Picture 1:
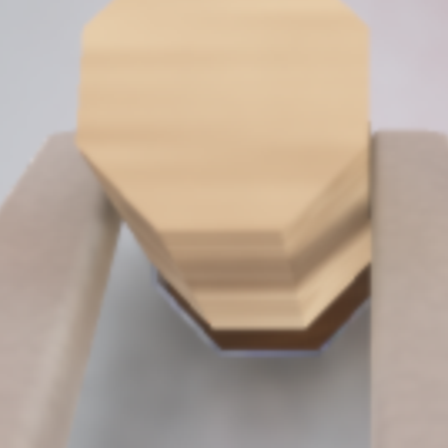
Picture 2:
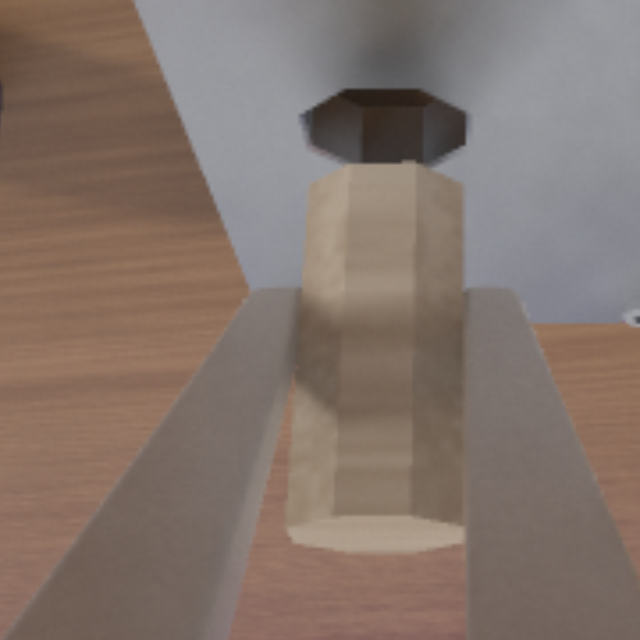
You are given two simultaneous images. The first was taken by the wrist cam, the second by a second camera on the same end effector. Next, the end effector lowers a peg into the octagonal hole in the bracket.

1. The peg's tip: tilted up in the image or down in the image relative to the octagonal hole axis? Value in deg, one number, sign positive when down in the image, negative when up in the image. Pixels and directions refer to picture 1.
0
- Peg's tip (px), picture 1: [261, 214]
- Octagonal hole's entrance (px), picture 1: [271, 232]
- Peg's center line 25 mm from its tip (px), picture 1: [229, 104]
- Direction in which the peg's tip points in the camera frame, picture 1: [0.01, 0.39, 0.92]
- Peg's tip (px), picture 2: [387, 198]
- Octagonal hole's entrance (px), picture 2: [387, 132]
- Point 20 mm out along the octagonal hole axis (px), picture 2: [379, 344]
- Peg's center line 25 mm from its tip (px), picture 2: [378, 490]
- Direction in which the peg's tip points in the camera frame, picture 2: [-0.01, -0.86, 0.52]
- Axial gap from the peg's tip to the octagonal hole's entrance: 6.8 mm
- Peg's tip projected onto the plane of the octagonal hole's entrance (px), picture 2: [389, 131]
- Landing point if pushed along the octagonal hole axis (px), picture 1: [267, 237]
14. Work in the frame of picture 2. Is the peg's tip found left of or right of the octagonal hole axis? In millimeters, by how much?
Right, 0.3 mm
